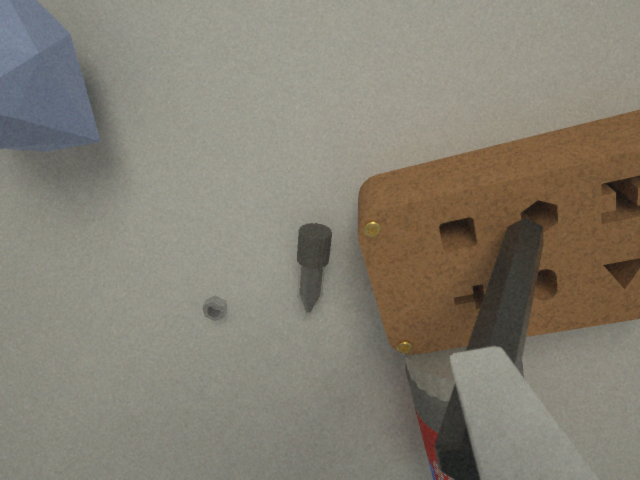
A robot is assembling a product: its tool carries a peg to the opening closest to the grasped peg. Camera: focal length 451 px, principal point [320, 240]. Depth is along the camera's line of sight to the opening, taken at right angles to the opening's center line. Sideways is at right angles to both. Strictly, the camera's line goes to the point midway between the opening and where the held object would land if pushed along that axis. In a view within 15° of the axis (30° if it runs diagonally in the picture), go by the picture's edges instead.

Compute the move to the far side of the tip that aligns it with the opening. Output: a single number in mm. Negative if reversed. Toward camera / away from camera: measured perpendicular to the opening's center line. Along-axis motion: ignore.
-1.2
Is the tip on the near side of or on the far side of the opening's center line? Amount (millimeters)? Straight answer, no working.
1.2 mm to the far side
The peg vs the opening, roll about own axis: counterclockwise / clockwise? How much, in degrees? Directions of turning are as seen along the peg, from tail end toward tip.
2° clockwise
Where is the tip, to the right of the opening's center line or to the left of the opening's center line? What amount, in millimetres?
5.9 mm left
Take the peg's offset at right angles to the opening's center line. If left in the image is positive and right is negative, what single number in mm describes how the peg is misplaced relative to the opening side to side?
+5.9 mm
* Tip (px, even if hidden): [525, 233]
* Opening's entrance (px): [539, 217]
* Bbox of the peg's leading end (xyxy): [510, 220, 540, 246]
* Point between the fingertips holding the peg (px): [477, 378]
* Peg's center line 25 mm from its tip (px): [514, 275]
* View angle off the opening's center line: 33°
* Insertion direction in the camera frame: [0.08, -0.49, 0.87]
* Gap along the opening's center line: 2.0 mm
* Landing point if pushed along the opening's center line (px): [523, 230]
